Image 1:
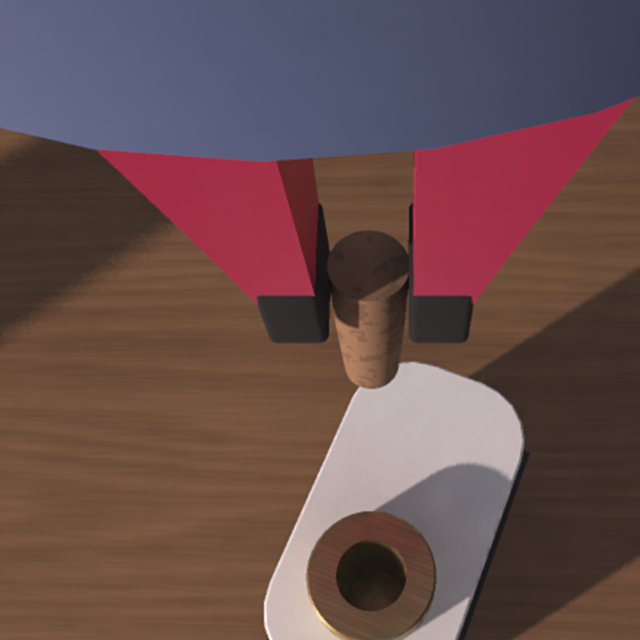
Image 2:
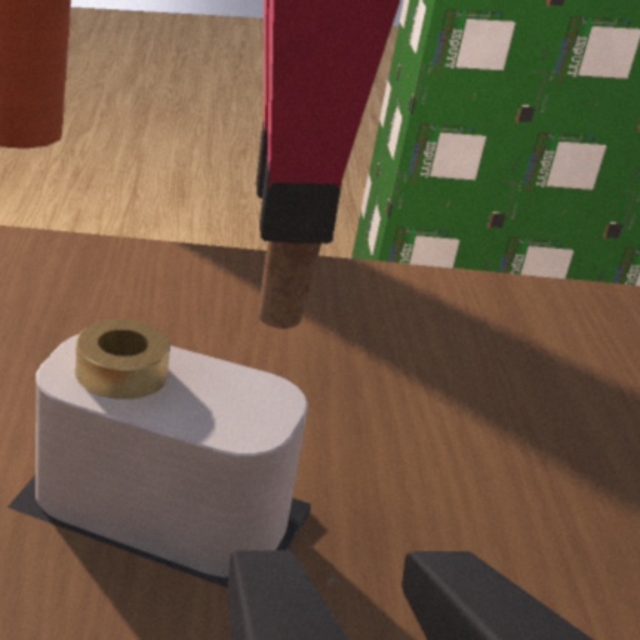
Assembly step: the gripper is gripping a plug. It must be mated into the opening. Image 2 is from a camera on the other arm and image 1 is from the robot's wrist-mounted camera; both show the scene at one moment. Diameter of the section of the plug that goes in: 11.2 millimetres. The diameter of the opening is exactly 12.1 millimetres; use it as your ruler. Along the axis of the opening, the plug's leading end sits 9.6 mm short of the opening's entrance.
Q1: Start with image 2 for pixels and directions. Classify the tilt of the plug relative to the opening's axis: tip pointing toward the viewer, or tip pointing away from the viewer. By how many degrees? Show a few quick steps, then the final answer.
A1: Tip at (279, 317)
10 mm back along its center line: (287, 279)
If it were straight, that would be at (285, 279)
The difference has a component of 0.3 px toward the viewer
At about 2.17 px/mm, that's 0.3 / 2.17 = 0.1 mm
Its tail end leans asin(0.1 / 10) = 1° that way, so its tip points away from the viewer
Final answer: away, 1°

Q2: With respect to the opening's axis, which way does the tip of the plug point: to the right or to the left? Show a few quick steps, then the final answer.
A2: Tip at (279, 317)
10 mm back along its center line: (287, 279)
If it were straight, that would be at (285, 279)
The difference has a component of 1.9 px to the right
At about 4.6 px/mm, that's 1.9 / 4.6 = 0.4 mm
Its tail end leans asin(0.4 / 10) = 2° that way, so its tip points to the left
Final answer: left
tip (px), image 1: (371, 363)
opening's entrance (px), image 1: (371, 574)
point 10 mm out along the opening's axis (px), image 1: (369, 564)
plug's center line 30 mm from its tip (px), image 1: (368, 278)
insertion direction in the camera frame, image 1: [0.00, 0.39, 0.92]
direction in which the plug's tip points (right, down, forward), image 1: [-0.02, 0.43, 0.90]
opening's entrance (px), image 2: (123, 342)
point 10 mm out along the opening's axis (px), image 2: (125, 306)
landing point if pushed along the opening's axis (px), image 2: (274, 352)
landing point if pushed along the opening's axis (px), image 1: (373, 383)
